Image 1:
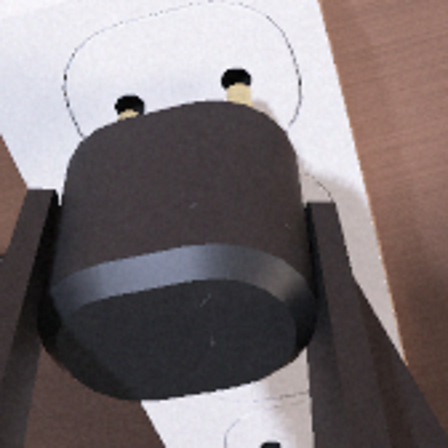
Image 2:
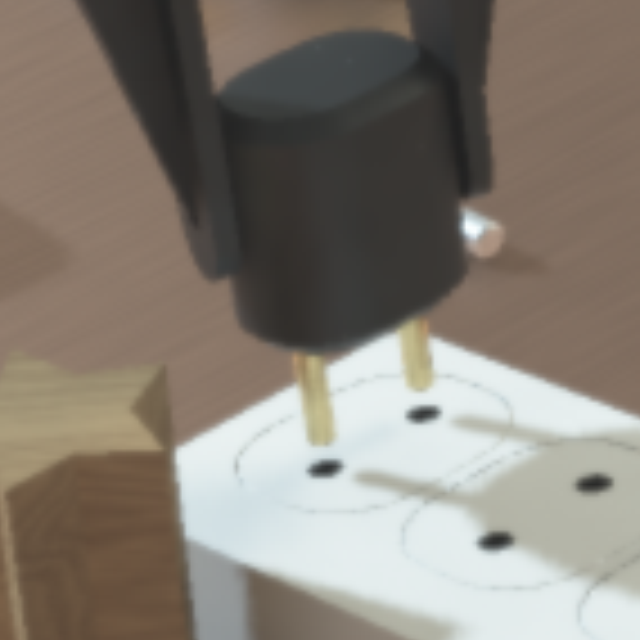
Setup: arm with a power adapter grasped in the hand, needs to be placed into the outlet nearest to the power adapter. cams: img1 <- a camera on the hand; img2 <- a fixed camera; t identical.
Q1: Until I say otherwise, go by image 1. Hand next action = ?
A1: It's lined up and straight, so push it straight in.

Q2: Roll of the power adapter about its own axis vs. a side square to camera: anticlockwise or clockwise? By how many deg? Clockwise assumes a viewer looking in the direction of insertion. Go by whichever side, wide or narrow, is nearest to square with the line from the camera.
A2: 18.6° anticlockwise

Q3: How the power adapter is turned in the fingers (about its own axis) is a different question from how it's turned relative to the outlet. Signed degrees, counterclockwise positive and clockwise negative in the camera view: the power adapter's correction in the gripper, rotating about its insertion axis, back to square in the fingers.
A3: -19.0°

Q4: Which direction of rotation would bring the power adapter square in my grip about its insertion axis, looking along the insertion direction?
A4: Clockwise
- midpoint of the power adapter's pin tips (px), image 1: (184, 106)
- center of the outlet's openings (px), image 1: (182, 94)
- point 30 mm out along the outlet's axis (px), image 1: (179, 206)
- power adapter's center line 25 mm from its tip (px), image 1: (180, 201)
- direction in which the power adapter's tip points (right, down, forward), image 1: [0.04, -0.48, 0.88]
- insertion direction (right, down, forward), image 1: [0.03, -0.48, 0.87]
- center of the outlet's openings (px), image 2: (375, 441)
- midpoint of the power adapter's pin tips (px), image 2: (372, 413)
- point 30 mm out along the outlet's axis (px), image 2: (347, 252)
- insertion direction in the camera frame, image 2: [0.12, 0.83, 0.54]
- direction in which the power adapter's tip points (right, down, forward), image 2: [0.13, 0.83, 0.54]
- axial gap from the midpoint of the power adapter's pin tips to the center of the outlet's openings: 4.3 mm
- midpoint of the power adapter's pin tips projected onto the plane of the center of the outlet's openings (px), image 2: (376, 439)
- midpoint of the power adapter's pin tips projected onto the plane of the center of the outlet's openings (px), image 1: (184, 93)
